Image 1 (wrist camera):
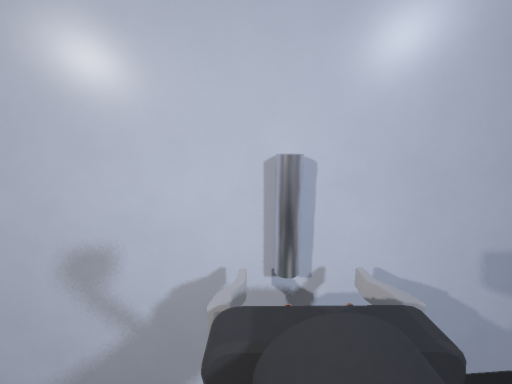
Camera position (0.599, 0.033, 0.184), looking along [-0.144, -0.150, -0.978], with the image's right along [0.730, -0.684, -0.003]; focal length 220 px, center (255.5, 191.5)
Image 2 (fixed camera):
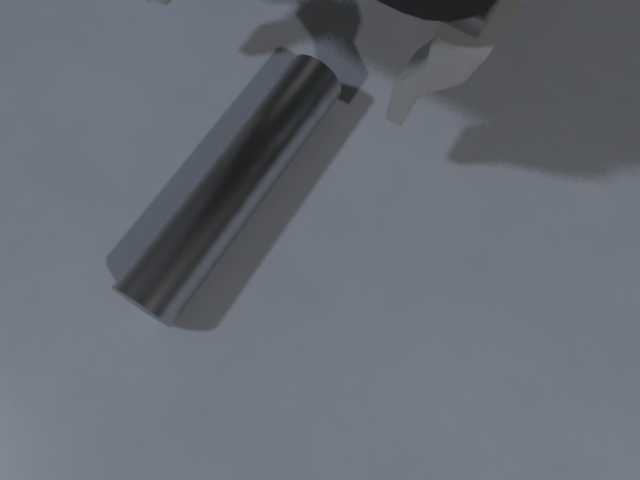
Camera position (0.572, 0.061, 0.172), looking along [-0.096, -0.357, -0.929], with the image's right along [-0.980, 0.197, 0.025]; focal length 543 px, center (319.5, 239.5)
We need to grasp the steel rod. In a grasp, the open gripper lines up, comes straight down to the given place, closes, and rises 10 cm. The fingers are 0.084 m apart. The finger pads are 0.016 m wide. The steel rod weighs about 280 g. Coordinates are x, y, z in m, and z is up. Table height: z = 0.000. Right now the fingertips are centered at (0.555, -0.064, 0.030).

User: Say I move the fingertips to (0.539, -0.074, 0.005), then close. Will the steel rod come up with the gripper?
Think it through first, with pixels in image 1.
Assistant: Open fingertips: (243, 279) and (336, 278)
Their height above the table: 0.005 m
Way in: clear.
Between the pads: nothing. They close 0.003 m to the side of it.
Answer: No.

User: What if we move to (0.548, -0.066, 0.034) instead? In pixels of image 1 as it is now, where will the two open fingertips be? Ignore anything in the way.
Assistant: (242, 288) and (352, 287)

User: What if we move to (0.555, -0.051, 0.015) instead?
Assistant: (237, 257) and (337, 256)

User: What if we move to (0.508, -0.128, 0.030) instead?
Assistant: (258, 360) and (357, 359)
